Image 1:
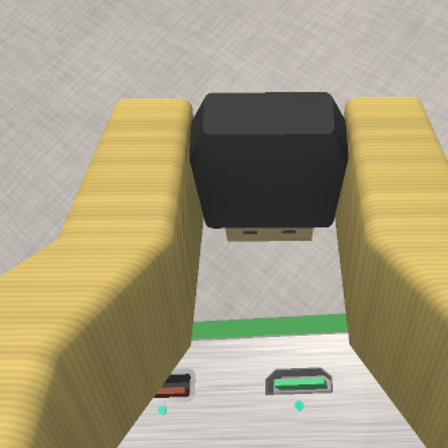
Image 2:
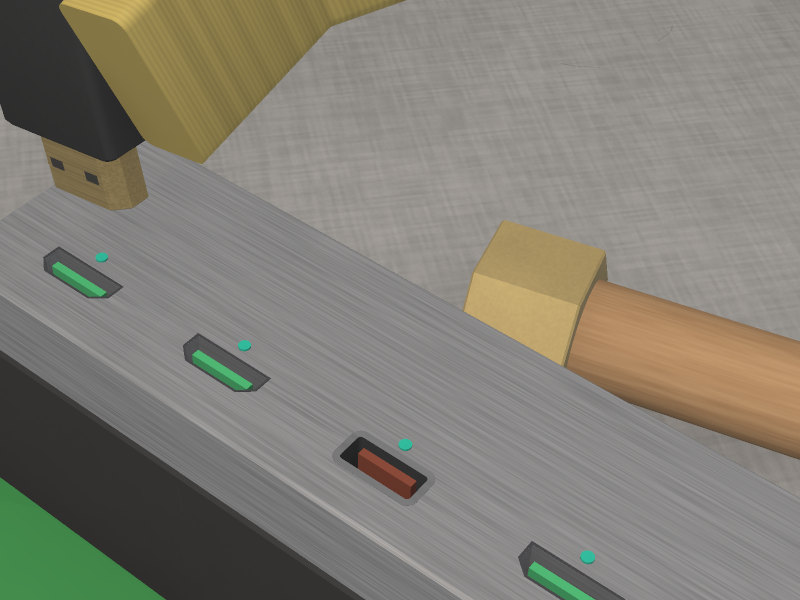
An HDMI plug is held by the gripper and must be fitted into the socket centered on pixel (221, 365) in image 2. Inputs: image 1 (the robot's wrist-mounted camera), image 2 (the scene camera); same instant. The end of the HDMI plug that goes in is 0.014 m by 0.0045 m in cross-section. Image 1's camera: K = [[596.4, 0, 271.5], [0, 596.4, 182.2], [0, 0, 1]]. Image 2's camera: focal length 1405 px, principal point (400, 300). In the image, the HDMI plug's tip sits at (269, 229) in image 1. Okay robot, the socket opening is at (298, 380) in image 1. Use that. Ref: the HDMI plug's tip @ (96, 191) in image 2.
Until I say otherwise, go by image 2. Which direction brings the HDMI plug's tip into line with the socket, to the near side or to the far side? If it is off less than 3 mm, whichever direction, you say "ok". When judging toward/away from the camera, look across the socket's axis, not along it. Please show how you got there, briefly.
Tip at (96, 191), socket at (221, 365)
Gap along the axis ≈ 45.4 mm
Pushed straight in, it lands at (131, 430)
Its miss has a component of 53.8 px to the near side
Scale that way ≈ 5.02 px/mm
Offset = 53.8 / 5.02 = 10.7 mm
Final answer: far side
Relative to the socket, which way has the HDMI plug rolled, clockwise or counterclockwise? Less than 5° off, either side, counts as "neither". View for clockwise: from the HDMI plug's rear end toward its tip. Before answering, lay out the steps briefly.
Across its tip, its midline runs from (82, 200) to (109, 182)
Matched to the socket, that would run from (82, 200) to (109, 182)
So it's rolled about 0°
Final answer: neither
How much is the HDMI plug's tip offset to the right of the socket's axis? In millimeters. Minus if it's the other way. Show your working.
Tip at (96, 191), socket at (221, 365)
Gap along the axis ≈ 45.4 mm
Pushed straight in, it lands at (131, 430)
Its miss has a component of 96.6 px left
Scale that way ≈ 6.81 px/mm
Offset = 96.6 / 6.81 = 14.2 mm
Final answer: -14.2
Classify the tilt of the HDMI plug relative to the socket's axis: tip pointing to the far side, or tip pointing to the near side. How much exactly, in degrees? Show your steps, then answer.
Tip at (96, 191)
20 mm back along its center line: (56, 46)
If it were straight, that would be at (76, 55)
The difference has a component of 12.7 px to the far side
At about 5.06 px/mm, that's 12.7 / 5.06 = 2.5 mm
Its rear end leans asin(2.5 / 20) = 7° that way, so its tip points to the near side
Final answer: 7° to the near side
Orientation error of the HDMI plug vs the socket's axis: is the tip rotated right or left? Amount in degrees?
6° right
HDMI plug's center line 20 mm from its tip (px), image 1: (269, 173)
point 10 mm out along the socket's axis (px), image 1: (292, 373)
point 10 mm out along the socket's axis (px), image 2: (218, 319)
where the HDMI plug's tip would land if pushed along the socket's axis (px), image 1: (302, 302)
